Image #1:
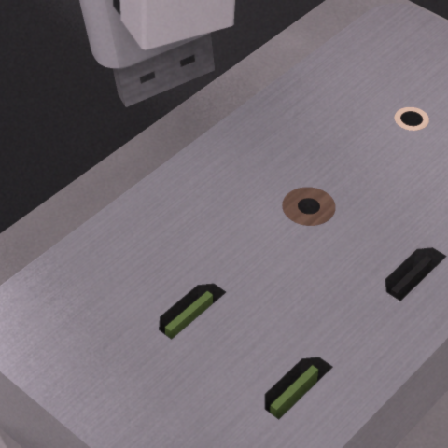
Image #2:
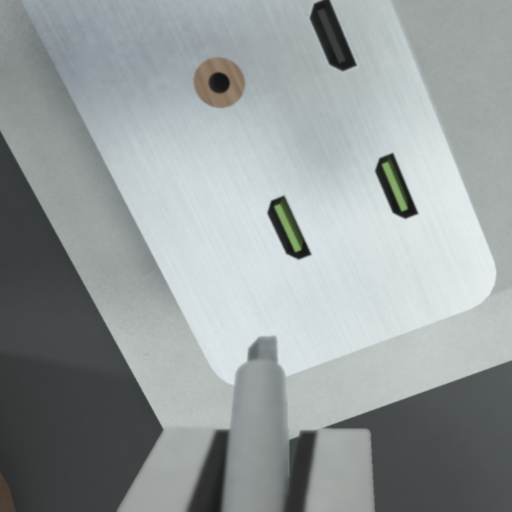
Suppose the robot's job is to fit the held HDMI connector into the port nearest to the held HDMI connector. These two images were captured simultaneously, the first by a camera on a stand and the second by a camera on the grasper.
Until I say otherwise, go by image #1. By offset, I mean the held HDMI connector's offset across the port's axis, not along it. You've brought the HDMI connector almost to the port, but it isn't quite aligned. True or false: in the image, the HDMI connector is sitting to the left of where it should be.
True

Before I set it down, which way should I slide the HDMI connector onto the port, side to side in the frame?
Right

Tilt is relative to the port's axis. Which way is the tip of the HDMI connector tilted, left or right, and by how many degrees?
Right, 5 degrees

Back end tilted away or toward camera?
toward

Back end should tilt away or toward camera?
away

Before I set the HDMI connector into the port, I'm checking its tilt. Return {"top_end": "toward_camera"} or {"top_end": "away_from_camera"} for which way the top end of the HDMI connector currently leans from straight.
{"top_end": "toward_camera"}

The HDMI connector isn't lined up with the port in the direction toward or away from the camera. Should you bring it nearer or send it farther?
Farther

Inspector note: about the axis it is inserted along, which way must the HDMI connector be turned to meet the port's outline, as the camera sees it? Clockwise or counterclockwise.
counterclockwise
